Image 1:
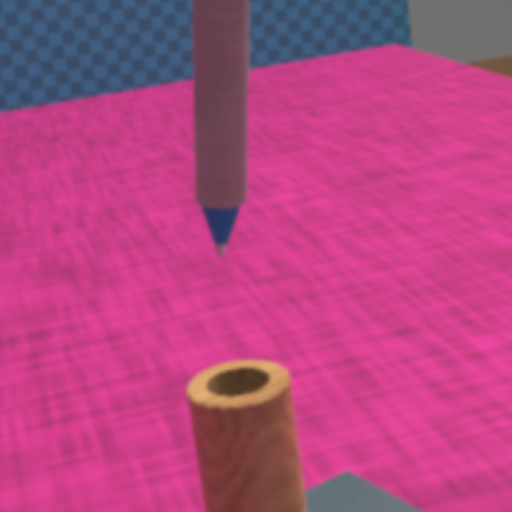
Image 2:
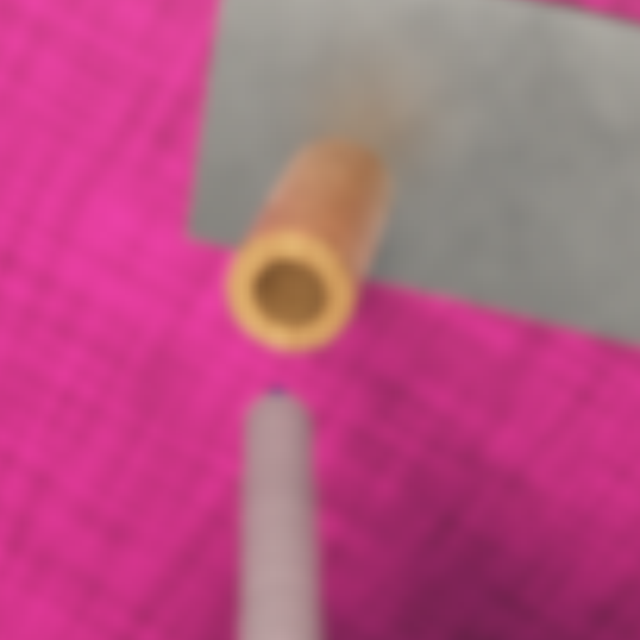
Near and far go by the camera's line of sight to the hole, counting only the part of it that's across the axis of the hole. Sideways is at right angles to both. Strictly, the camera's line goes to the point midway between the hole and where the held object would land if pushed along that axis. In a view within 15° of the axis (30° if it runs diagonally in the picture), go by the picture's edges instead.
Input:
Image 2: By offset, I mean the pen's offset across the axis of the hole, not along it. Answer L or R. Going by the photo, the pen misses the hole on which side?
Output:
R
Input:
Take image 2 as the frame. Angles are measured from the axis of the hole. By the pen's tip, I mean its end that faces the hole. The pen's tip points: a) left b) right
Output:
a
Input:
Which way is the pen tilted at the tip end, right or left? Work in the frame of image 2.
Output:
Left
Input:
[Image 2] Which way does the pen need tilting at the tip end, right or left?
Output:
Right
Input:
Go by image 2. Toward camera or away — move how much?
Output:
1 mm toward the camera.
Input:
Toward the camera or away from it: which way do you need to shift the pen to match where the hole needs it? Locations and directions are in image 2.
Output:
Toward
